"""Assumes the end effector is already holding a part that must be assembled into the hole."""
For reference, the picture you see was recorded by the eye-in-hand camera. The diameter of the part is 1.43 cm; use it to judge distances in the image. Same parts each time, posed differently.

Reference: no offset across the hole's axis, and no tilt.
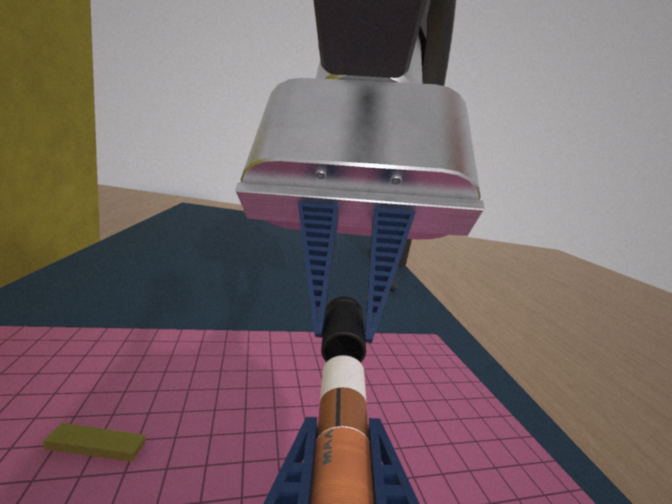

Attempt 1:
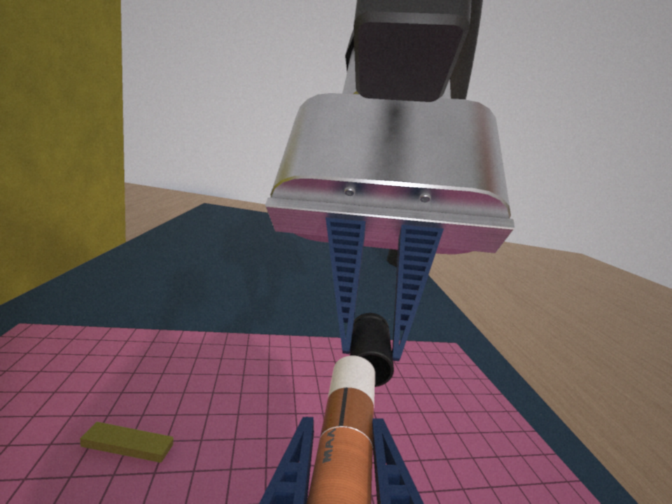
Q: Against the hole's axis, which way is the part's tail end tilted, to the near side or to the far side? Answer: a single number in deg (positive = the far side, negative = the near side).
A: 0
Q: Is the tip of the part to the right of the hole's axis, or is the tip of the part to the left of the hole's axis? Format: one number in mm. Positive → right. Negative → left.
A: -6.3
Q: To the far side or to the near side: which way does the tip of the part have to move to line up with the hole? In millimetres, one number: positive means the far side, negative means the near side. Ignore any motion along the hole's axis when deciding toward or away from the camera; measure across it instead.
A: 8.1

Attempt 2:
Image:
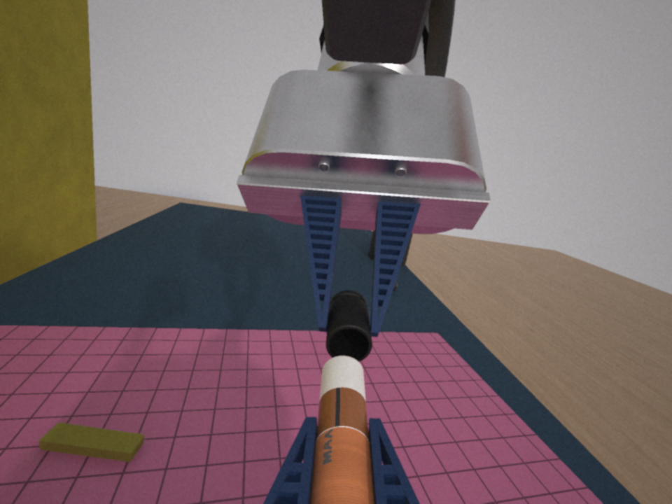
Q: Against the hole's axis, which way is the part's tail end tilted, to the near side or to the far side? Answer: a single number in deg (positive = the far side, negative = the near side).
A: 0
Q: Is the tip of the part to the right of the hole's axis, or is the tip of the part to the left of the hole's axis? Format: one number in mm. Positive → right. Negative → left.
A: -2.3
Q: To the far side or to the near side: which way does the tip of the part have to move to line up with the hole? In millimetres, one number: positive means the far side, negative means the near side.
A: -4.1

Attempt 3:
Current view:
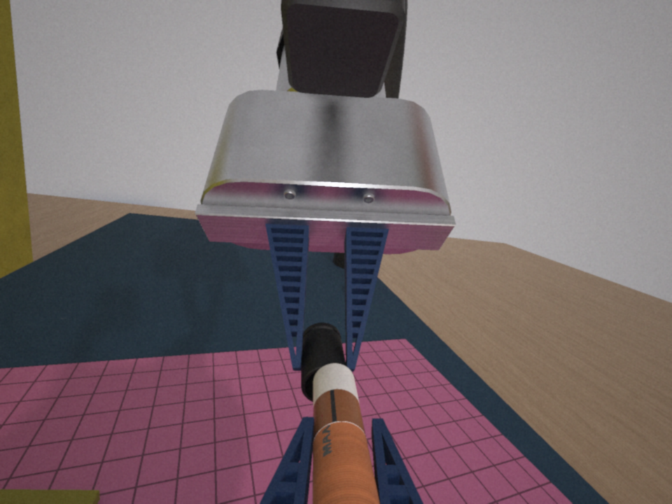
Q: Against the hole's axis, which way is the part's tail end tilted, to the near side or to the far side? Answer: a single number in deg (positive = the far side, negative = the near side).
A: -9
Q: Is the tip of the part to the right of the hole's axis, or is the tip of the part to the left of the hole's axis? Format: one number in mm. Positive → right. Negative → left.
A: 3.1
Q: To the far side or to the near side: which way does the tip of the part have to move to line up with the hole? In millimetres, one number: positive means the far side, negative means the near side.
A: 2.8
